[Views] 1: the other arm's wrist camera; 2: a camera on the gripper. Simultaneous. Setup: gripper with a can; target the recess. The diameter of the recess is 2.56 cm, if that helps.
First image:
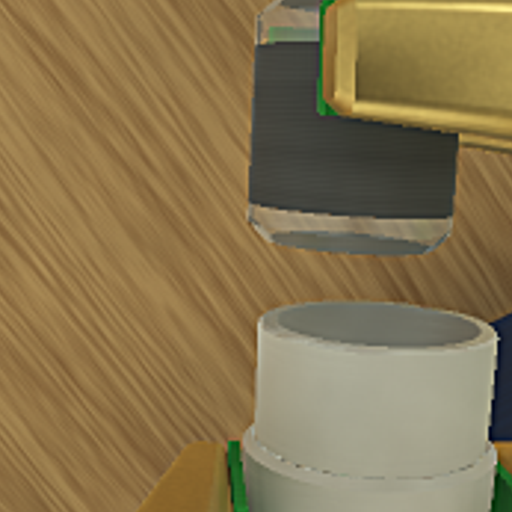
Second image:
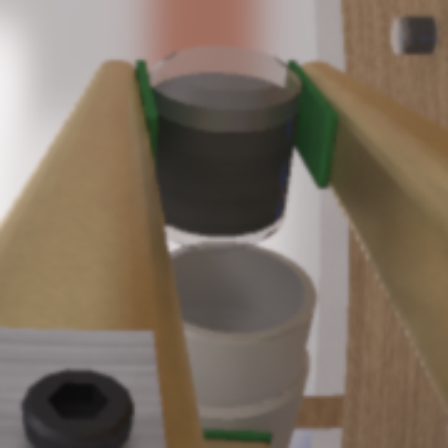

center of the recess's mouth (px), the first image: [378, 322]
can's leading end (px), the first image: [348, 242]
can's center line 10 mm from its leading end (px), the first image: [353, 156]
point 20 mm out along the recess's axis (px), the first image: [386, 159]
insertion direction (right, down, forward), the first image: [-0.02, 0.97, 0.23]
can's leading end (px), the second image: [212, 219]
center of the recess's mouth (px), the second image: [230, 286]
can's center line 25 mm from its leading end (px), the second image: [224, 81]
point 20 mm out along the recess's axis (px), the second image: [243, 183]
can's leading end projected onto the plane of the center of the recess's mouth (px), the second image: [207, 268]
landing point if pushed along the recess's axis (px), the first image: [344, 328]
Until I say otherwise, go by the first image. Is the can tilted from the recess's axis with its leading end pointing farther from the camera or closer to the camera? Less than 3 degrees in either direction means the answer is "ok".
ok
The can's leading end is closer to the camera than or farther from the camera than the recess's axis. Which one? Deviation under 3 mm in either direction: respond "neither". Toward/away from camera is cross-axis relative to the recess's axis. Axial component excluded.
closer
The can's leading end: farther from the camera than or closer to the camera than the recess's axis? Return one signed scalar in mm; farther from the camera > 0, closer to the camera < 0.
-4.7
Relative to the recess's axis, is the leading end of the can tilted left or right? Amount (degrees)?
left, 1 degree
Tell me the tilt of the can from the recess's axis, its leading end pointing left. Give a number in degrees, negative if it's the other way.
+1
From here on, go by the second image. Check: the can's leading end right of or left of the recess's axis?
left
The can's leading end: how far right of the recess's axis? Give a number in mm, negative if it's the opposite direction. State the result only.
-4.3
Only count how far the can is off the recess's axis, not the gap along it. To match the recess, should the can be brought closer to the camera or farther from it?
Closer
